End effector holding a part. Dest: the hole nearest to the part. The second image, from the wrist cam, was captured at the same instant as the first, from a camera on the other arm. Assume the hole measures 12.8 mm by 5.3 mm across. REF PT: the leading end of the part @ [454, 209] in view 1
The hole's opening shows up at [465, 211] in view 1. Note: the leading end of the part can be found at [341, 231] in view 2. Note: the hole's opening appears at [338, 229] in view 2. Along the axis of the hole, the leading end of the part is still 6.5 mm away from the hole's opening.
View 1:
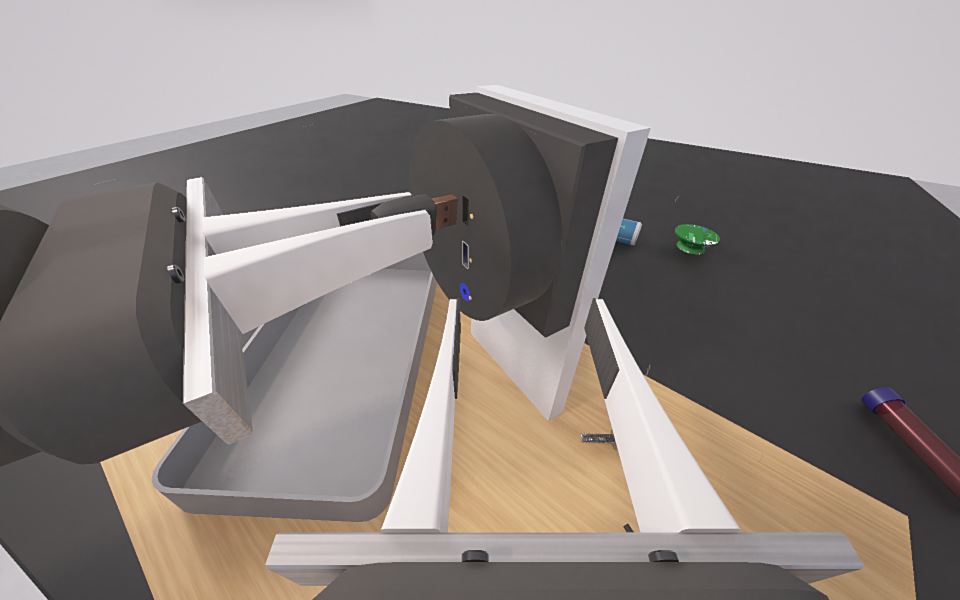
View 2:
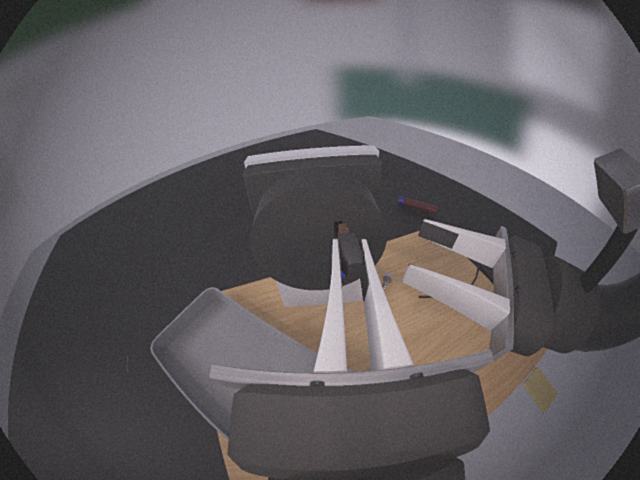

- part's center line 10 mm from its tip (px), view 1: [434, 214]
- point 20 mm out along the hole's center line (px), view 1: [424, 221]
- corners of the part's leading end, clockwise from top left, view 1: [452, 194], [458, 198], [456, 224], [450, 219]
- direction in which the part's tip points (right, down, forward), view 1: [0.79, -0.32, 0.52]
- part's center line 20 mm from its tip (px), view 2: [348, 252]
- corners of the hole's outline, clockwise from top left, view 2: [333, 221], [342, 221], [342, 236], [334, 237]
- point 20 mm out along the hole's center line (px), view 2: [342, 250]
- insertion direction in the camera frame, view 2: [-0.06, -0.64, 0.76]
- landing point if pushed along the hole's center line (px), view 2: [340, 225]
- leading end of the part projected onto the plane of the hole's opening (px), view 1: [467, 206]
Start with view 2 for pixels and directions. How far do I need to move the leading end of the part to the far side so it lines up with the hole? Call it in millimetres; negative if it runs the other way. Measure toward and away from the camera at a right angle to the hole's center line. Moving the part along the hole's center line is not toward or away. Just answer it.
2.7
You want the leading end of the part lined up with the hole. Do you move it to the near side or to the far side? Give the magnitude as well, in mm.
far side, 2.7 mm
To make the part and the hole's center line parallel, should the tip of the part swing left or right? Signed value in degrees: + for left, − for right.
-4
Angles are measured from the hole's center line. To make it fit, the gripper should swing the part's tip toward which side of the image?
Right
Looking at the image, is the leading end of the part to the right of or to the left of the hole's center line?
right
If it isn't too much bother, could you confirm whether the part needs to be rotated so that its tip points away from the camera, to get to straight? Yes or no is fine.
No
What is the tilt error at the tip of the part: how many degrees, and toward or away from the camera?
3° away from the camera
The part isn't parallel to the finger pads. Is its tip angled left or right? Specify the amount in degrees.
left, 7 degrees
